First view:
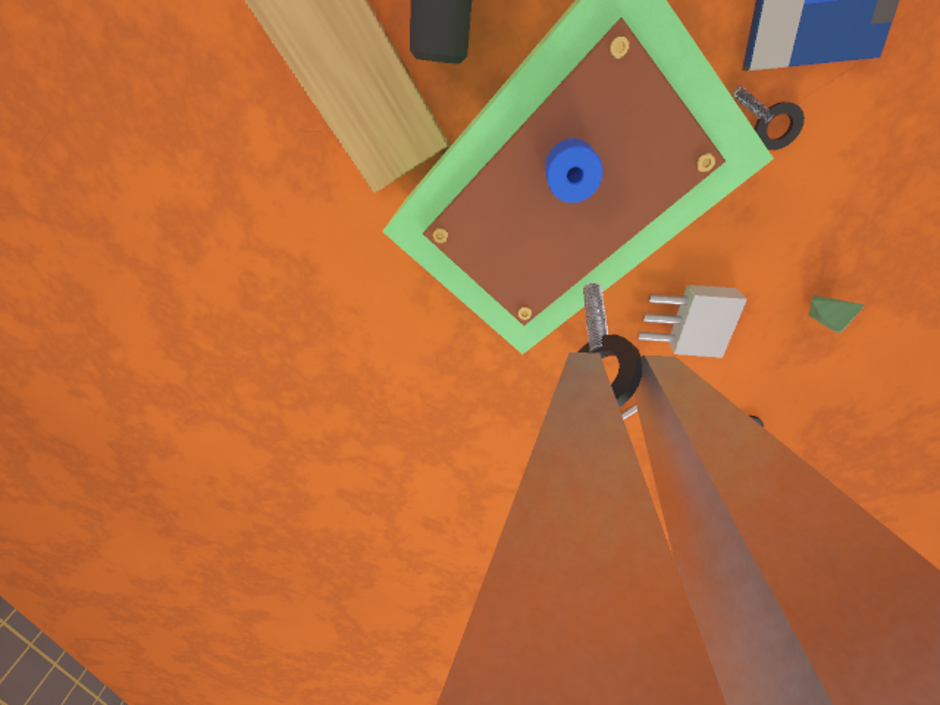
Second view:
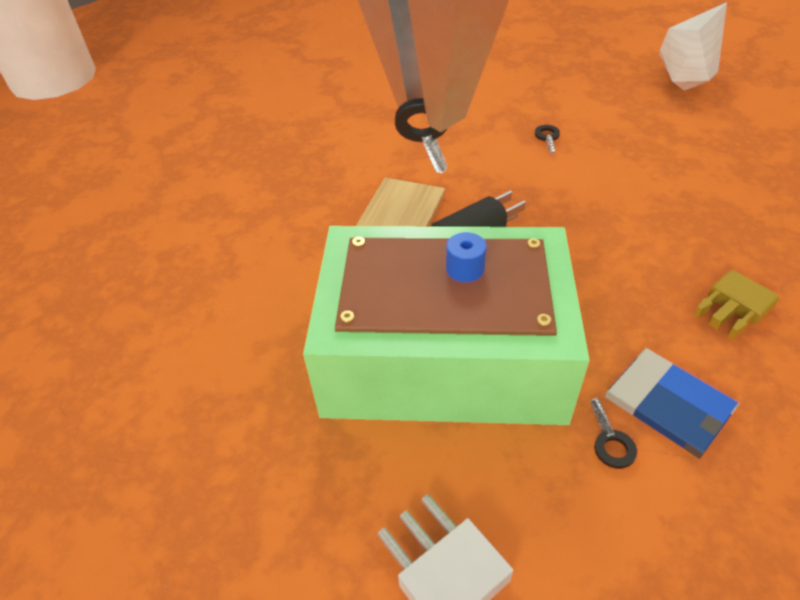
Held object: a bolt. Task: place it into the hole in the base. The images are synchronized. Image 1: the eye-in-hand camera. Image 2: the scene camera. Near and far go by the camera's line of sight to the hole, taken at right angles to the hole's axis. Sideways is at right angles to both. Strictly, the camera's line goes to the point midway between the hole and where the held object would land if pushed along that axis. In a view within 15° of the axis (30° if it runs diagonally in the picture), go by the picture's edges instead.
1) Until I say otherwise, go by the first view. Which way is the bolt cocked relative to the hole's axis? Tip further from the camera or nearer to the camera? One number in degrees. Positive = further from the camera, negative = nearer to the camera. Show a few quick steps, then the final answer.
Tip at [592, 288]
20 mm back along its center line: [599, 349]
If it were straight, that would be at [604, 326]
The difference has a component of 23.7 px further from the camera
At about 3.55 px/mm, that's 23.7 / 3.55 = 6.7 mm
Its tail end leans asin(6.7 / 20) = 20° that way, so its tip points nearer to the camera
=> -20
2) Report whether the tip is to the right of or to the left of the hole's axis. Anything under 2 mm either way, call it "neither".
left
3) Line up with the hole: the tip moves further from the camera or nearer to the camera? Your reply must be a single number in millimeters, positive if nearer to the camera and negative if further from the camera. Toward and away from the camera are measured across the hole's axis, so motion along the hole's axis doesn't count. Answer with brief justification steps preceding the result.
The first view: tip at [592, 288], hole at [575, 175]
The second view: tip at [441, 168], hole at [466, 244]
Let g be the gap along the axis, d the offset away from the first view's camera, and s the offset to the right in the first view
s ≈ -7.2 mm
In the first view it looks 27.7 mm out along the axis: 0.25 g + 0.97 d + 0.08 s = 27.7
In the second view it looks 29.2 mm out along the axis: 0.74 g - 0.65 d - 0.19 s = 29.2
Solving: g = 51.5 mm, d = 15.9 mm
=> 15.9
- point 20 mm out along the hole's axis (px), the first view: [582, 190]
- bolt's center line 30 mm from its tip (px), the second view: [419, 115]
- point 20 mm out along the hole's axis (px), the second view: [468, 211]
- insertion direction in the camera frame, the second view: [0.04, 0.68, 0.74]
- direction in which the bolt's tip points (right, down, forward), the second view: [0.31, 0.44, 0.84]
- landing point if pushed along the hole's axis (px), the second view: [440, 263]
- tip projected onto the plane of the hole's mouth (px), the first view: [571, 226]
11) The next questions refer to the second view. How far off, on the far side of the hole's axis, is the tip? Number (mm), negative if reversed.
-13.0
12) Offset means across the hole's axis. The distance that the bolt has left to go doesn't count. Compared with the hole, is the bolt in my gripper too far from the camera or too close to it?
It's too close to the camera.
